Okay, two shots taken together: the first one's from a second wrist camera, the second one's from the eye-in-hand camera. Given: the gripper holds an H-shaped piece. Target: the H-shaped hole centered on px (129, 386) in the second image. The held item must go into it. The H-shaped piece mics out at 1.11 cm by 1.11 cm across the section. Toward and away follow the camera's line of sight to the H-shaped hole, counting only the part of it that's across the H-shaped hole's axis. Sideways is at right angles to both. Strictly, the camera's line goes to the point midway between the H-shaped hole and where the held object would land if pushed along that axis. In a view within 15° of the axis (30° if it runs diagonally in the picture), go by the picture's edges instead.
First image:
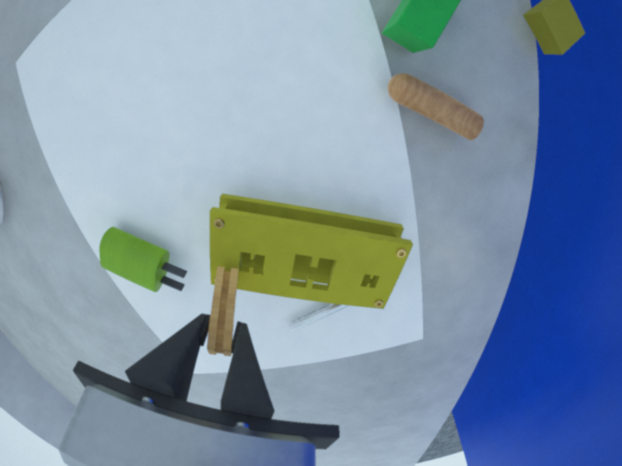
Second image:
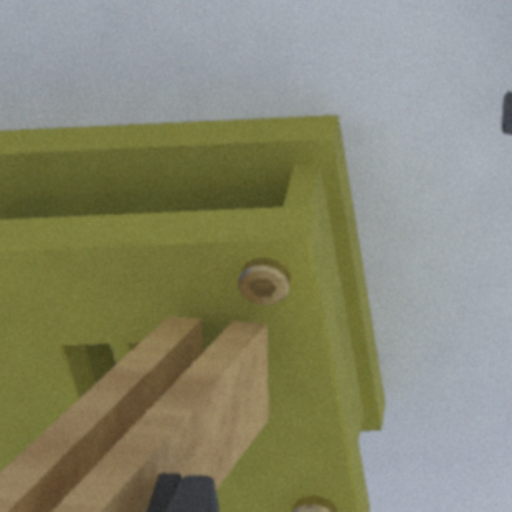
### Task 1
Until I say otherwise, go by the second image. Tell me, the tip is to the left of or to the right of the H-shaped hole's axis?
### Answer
Right
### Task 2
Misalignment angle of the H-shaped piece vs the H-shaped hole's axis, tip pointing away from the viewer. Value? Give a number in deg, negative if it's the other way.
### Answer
16
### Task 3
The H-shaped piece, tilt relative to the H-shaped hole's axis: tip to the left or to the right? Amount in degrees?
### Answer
Right, 14 degrees
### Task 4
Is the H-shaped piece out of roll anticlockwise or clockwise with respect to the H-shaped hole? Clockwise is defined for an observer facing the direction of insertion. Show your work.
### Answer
Across its tip, its midline runs from x=171, y=363 to x=268, y=370
Matched to the H-shaped hole, that would run from x=171, y=365 to x=268, y=368
So it's rolled about 3° clockwise
Answer: Clockwise
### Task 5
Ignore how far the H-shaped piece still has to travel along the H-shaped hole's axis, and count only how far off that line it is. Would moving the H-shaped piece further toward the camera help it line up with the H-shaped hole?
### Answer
No
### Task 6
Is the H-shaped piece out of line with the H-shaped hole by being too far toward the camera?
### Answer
Yes
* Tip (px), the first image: x=227, y=272
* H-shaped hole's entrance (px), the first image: x=251, y=263
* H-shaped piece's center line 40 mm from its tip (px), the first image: x=220, y=344
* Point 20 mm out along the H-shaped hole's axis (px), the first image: x=244, y=288
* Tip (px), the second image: x=219, y=366
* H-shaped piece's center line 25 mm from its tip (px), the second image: x=118, y=479
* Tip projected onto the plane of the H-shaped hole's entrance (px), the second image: x=226, y=344
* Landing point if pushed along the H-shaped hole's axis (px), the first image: x=229, y=268
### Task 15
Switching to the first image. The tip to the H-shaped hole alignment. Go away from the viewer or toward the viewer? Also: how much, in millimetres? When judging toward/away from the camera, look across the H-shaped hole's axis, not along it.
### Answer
Toward, 8.3 mm
